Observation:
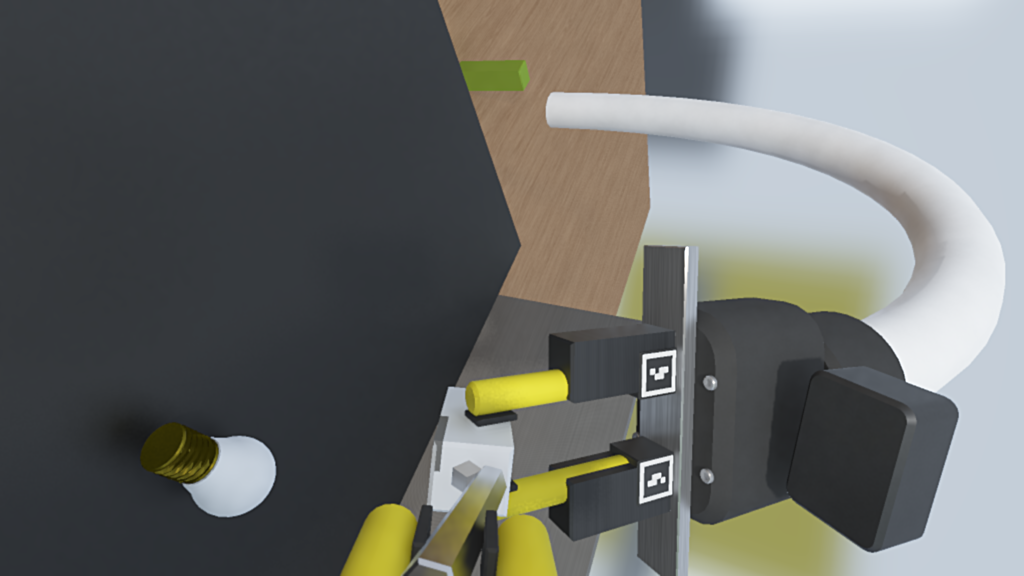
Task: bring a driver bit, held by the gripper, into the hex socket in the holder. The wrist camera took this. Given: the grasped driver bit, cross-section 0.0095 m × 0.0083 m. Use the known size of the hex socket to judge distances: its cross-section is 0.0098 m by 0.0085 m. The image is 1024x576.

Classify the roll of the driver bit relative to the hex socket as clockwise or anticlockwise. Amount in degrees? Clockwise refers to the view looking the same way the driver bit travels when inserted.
23 degrees anticlockwise
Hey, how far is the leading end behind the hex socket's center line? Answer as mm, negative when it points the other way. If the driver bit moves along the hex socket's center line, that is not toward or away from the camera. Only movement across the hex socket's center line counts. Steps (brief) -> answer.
Leading end at [490, 482], hex socket at [467, 477]
Gap along the axis ≈ 2.3 mm
Pushed straight in, it lands at [490, 478]
Its miss has a component of 1.0 px away from the viewer
Scale that way ≈ 3.53 px/mm
Offset = 1.0 / 3.53 = 0.3 mm
So: 0.3
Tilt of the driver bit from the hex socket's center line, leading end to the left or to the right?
Right
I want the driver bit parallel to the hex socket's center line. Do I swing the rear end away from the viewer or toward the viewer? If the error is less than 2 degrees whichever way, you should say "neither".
Away
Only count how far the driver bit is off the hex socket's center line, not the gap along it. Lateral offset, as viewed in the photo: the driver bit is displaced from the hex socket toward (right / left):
Right
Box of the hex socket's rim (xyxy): [451, 460, 483, 493]
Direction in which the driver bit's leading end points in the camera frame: [0.08, 0.15, 0.99]
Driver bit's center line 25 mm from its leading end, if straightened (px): [491, 530]
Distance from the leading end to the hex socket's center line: 6.4 mm
